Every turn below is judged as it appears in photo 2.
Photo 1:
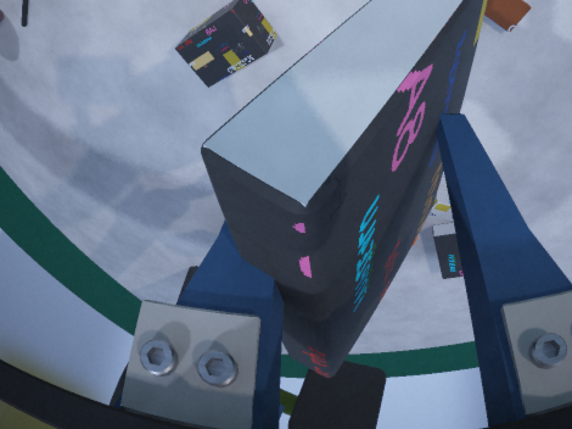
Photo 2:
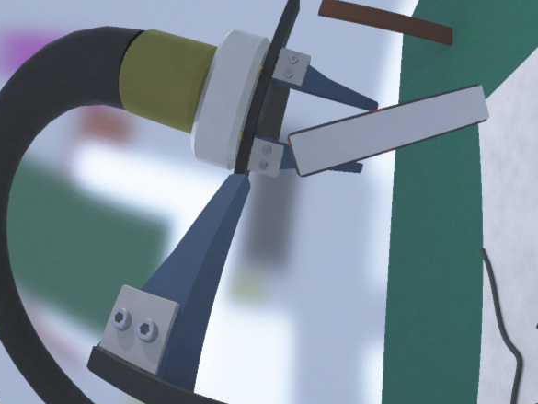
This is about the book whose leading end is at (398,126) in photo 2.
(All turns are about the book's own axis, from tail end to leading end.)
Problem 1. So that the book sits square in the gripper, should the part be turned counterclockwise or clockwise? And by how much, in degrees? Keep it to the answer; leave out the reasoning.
clockwise, 30.6°
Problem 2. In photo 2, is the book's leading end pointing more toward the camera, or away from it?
toward
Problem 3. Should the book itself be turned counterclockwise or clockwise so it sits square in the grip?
clockwise
